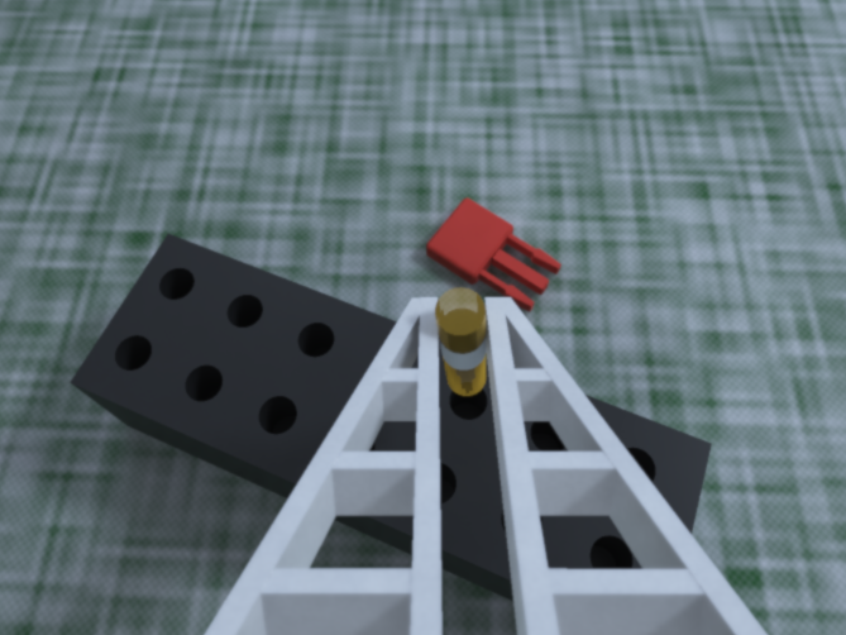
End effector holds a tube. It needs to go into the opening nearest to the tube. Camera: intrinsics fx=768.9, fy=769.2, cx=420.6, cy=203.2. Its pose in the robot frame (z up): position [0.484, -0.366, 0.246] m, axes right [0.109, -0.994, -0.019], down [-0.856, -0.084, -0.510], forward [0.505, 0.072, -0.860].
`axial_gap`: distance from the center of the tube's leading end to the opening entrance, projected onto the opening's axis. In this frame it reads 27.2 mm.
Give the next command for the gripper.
Tilt the tube's rear end 3 deg right and 3 deg away from the camera, pivoting on its tip. Move the tube 1.1 mm right and 2.6 mm away from the camera. Then guide it straight in.
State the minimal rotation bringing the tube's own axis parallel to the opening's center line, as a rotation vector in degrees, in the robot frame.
[3, 3, 0]
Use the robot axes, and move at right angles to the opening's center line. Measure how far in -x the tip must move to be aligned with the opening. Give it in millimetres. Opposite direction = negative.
-2.6
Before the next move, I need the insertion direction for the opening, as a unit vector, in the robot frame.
[0.00, 0.00, -1.00]
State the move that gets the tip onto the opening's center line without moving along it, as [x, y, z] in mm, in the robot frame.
[2.6, -1.1, 0.0]
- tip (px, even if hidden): (466,377)
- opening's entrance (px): (468,400)
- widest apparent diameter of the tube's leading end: 36 px
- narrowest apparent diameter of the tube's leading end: 35 px
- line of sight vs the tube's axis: 16 deg
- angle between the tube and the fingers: 52 deg
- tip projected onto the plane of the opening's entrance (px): (463,409)
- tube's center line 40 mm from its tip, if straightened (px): (473,309)
